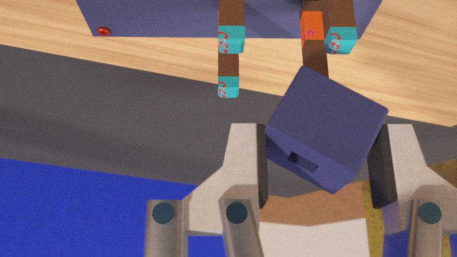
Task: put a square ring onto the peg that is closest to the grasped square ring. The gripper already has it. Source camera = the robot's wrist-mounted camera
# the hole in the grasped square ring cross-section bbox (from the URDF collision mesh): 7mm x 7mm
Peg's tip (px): [341, 50]
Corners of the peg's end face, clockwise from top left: [334, 45], [353, 45], [347, 54], [330, 54]
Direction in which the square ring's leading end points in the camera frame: [0.50, -0.81, 0.31]
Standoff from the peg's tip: 13 mm

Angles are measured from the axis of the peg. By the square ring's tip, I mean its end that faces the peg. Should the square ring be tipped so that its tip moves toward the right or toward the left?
Its tip should move toward the left.

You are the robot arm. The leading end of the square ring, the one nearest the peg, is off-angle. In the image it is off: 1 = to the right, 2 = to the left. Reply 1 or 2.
1

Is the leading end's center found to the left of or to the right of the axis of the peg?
Left

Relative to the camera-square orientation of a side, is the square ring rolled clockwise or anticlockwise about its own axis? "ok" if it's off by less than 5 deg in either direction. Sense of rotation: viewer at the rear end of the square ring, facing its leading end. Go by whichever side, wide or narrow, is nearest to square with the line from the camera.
ok

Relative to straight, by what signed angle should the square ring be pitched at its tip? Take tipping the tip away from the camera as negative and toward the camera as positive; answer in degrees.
+10°

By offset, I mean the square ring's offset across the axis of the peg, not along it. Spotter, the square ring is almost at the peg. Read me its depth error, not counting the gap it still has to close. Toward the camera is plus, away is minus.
-3 mm

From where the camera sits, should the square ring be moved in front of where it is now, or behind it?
in front
